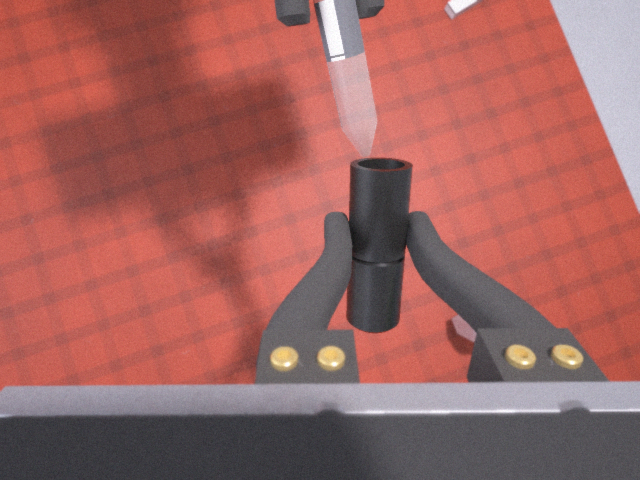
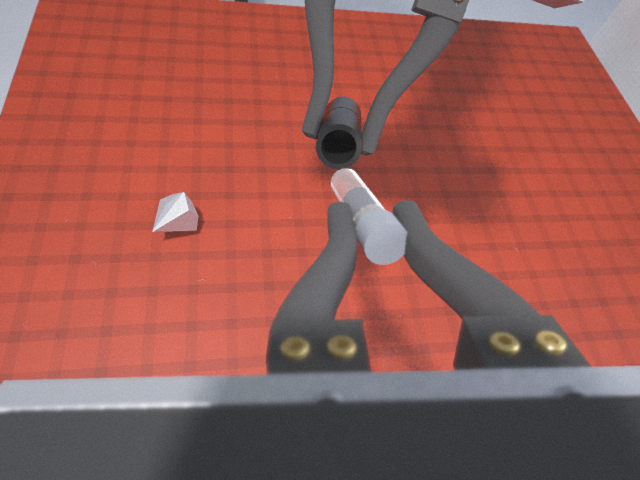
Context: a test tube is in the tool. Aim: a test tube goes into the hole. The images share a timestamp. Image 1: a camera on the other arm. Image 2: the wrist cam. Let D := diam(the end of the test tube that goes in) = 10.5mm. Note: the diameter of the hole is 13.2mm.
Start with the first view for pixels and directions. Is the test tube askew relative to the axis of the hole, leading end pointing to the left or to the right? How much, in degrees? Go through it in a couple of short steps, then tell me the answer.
Leading end at (365, 155)
30 mm back along its center line: (344, 49)
If it were straight, that would be at (370, 45)
The difference has a component of 25.4 px to the left
At about 3.7 px/mm, that's 25.4 / 3.7 = 6.9 mm
Its back end leans asin(6.9 / 30) = 13° that way, so its leading end points to the right
Final answer: Right, 13°
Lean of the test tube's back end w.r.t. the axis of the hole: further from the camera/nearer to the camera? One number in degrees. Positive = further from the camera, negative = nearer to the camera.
-7
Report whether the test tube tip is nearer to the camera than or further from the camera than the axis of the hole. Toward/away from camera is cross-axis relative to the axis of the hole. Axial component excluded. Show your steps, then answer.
The first view: leading end at (365, 155), hole at (381, 163)
The second view: leading end at (339, 173), hole at (338, 147)
Let g be the gap along the axis, d the offset away from the first view's camera, and s the offset to the right in the first view
s ≈ -4.6 mm
In the first view it looks 2.4 mm out along the axis: 0.98 g + 0.22 d = 2.4
In the second view it looks 9.8 mm out along the axis: 0.3 g + 0.9 d - 0.31 s = 9.8
Solving: g = 0.4 mm, d = 9.2 mm
Final answer: Further
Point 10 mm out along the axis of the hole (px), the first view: (383, 127)
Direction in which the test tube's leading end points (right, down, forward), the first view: [0.25, 0.85, 0.46]
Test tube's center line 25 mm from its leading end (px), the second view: (355, 198)
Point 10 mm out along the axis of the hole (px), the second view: (337, 155)
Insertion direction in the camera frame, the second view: [0.09, -0.49, 0.87]
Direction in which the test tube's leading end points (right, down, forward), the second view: [-0.18, -0.47, 0.87]
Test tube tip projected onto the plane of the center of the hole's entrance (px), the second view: (339, 173)
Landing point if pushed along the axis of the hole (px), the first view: (365, 156)
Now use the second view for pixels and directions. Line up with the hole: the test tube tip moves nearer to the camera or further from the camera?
Nearer
